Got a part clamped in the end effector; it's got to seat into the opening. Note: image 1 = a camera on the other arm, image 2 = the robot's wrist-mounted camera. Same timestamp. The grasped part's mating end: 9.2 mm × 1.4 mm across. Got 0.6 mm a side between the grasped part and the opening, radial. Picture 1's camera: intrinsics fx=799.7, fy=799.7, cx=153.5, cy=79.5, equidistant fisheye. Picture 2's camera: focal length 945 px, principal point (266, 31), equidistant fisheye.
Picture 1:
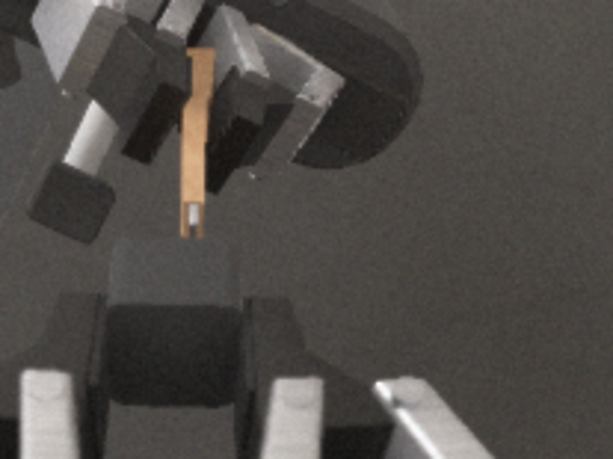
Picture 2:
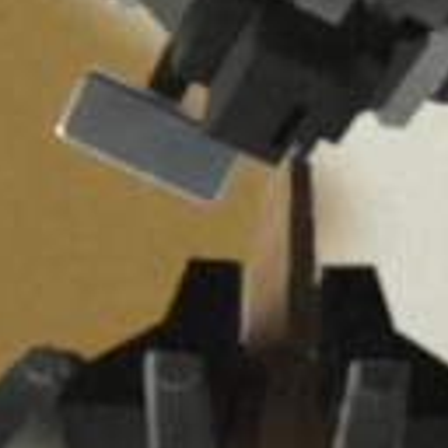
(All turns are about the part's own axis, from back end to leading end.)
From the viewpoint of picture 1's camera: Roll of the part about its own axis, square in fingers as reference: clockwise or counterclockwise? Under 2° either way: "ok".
Counterclockwise

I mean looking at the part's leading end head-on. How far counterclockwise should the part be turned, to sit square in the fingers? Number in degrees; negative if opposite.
-26
